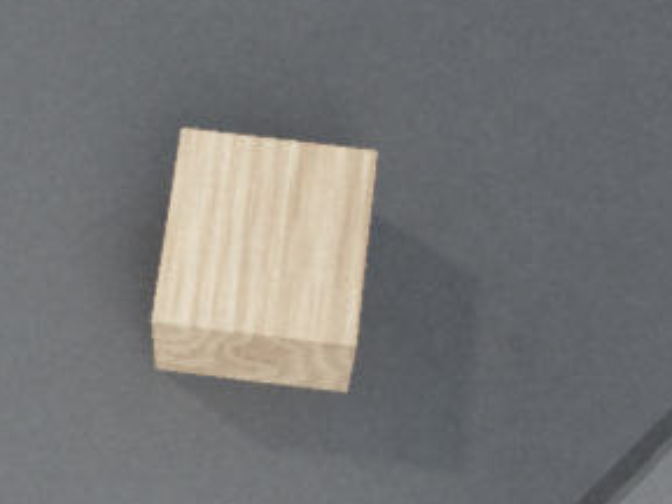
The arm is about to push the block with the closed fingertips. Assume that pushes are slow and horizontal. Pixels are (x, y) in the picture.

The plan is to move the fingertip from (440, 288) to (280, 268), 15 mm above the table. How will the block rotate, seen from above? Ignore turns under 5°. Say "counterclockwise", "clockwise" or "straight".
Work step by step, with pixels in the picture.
In the picture, it goes mostly left.
The center of mass is at (265, 261). Projected to the push's height, it's at (264, 267).
The push's line passes through the center of mass.
Pushing left, through the center of mass, slides it with almost no turn.
Answer: straight
